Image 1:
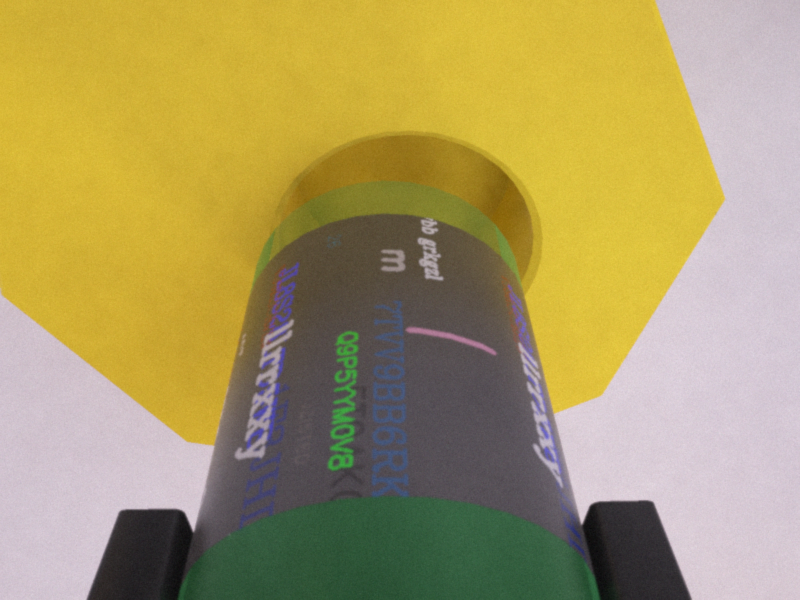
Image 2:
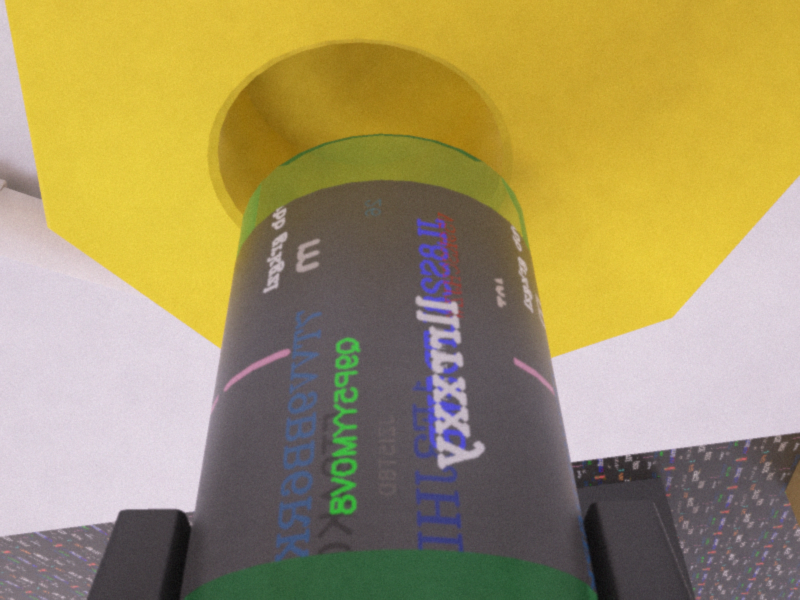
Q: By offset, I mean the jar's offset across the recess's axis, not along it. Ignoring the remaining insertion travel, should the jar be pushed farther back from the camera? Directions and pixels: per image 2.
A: No.
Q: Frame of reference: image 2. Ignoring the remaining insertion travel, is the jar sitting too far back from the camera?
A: Yes.
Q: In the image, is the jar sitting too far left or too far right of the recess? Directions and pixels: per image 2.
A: Right
